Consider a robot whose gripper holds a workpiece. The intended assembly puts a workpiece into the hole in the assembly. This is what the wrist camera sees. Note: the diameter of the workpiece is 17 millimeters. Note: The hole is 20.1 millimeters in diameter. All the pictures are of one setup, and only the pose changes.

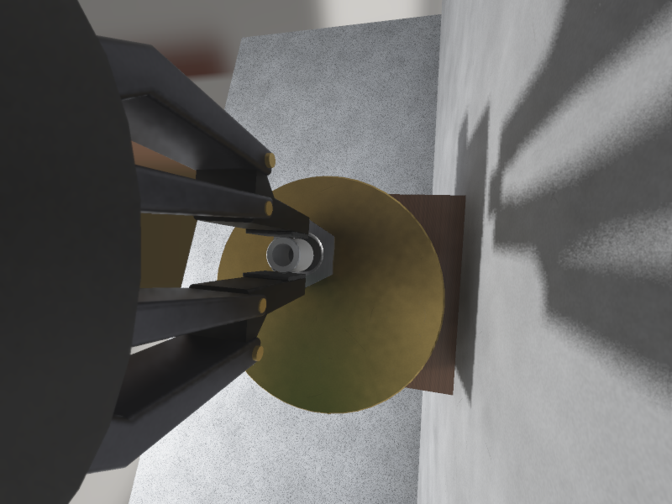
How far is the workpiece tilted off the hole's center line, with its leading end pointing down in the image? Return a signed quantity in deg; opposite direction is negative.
0

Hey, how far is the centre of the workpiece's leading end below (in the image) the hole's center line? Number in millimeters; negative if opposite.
0.9

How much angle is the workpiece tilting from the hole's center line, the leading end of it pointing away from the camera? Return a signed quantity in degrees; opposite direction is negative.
0

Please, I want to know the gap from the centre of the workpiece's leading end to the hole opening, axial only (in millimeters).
6.8

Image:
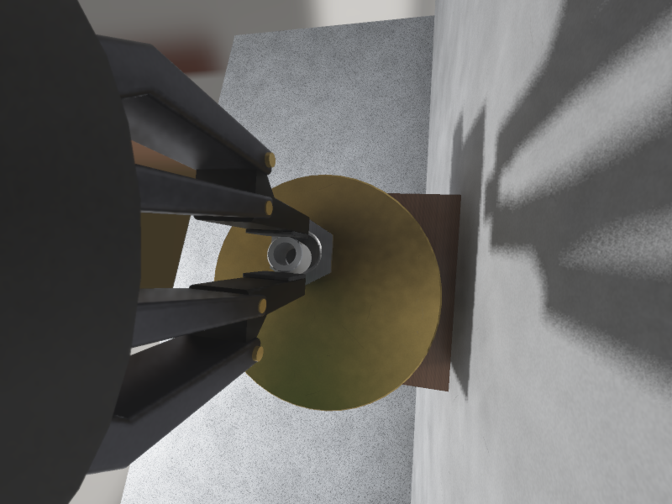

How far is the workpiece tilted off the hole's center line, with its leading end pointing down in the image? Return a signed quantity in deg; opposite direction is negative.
7

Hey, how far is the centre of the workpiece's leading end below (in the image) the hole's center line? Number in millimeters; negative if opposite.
3.5

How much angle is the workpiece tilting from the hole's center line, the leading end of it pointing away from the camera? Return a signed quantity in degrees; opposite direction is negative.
5

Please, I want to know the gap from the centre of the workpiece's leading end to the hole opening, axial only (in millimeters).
7.1

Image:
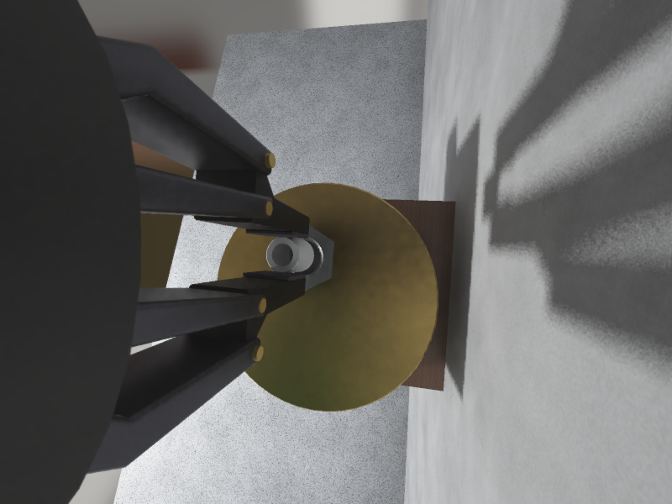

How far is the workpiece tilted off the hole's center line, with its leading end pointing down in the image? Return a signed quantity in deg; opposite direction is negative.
1

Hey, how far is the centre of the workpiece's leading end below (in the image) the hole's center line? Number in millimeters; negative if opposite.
-1.2

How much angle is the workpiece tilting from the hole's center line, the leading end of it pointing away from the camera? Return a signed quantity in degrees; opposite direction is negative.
-5

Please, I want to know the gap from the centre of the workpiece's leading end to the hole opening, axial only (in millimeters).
12.3

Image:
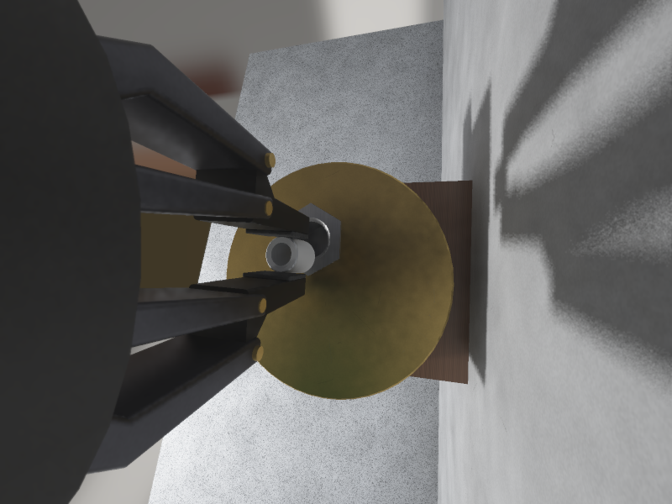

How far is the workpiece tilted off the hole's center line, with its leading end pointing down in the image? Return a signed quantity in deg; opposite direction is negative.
2

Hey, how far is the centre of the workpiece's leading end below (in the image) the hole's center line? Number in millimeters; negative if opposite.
9.9

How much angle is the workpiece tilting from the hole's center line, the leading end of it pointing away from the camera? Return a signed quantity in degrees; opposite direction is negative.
-4

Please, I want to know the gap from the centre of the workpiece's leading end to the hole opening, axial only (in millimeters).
9.3

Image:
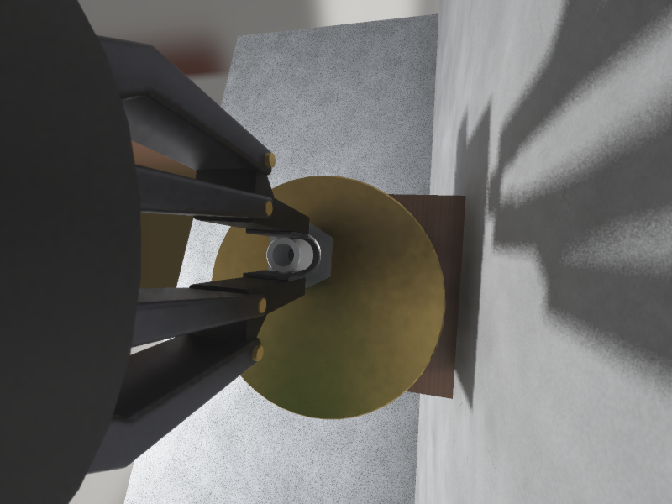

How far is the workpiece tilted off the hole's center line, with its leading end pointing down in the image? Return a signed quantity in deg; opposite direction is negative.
0

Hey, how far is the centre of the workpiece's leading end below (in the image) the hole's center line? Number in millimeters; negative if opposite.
0.0

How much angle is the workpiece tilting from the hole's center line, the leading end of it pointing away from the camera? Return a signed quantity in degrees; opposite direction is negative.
0

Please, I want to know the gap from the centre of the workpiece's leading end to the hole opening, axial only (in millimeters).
2.3

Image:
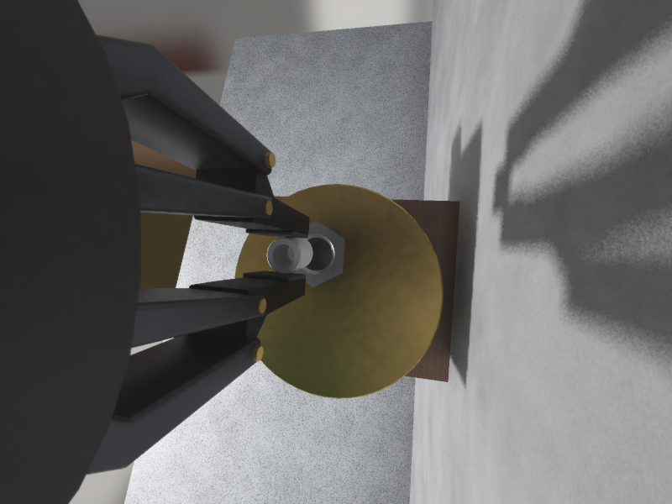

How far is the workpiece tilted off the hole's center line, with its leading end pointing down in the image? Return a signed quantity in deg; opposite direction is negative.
-5

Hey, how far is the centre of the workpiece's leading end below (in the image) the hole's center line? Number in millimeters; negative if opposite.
-0.7

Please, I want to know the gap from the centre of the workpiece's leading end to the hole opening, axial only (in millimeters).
25.0

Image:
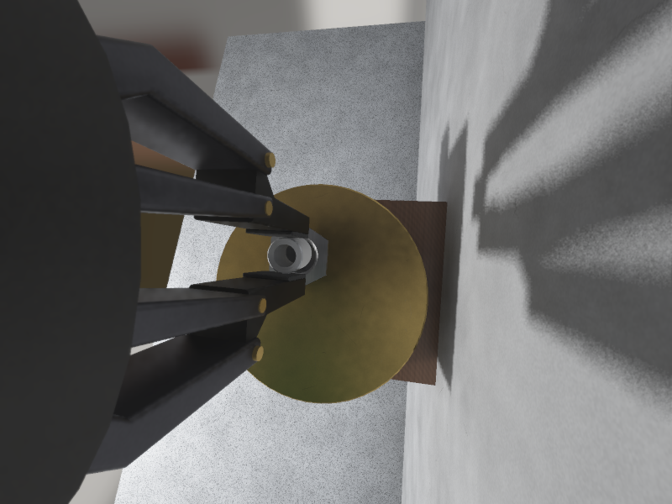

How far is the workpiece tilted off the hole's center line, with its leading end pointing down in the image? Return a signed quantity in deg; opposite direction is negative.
-5

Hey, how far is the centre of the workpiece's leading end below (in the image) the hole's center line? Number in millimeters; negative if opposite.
-1.7

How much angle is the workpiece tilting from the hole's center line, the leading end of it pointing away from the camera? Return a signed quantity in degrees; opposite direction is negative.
3

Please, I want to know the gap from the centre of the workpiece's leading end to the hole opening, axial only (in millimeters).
18.5

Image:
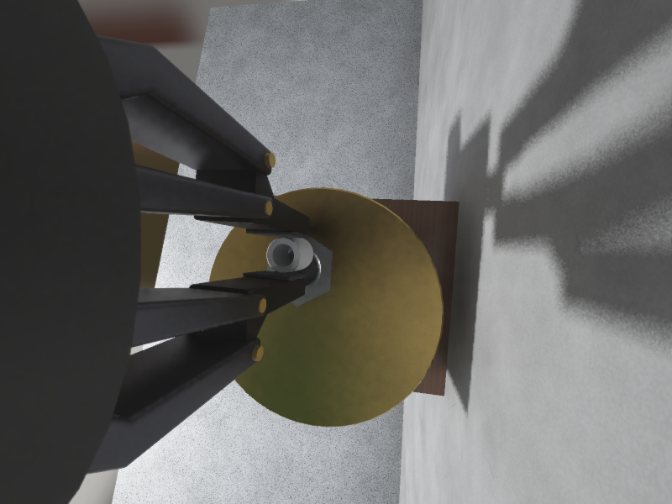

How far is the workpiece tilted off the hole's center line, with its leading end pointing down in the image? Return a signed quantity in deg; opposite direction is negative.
1

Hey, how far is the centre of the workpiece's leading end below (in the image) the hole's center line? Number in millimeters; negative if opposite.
-7.8

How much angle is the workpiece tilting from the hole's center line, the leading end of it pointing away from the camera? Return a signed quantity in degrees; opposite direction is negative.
-3

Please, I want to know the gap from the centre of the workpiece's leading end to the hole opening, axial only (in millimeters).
0.7
